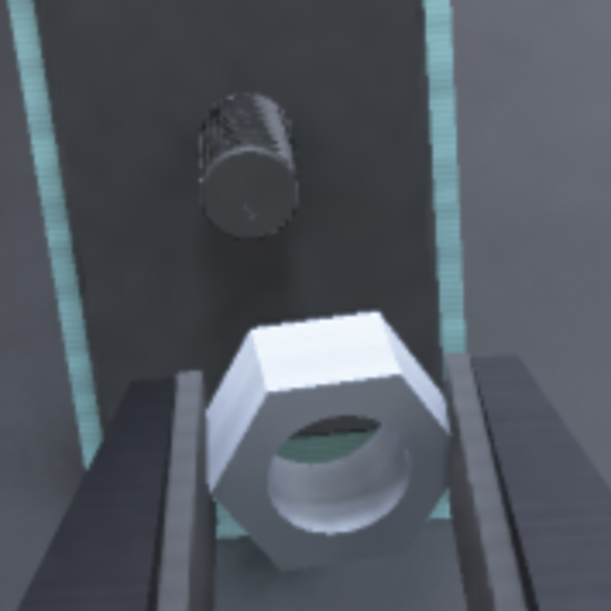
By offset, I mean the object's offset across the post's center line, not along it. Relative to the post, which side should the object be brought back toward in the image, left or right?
Left
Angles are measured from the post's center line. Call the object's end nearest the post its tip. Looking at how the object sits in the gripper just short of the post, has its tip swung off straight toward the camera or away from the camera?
Its tip has swung 6° toward the camera.
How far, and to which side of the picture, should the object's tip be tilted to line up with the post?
6° to the right
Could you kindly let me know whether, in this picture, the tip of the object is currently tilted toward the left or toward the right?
The tip is tilted toward the left.
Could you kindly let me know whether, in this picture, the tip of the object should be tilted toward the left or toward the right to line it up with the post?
The tip should be tilted toward the right.
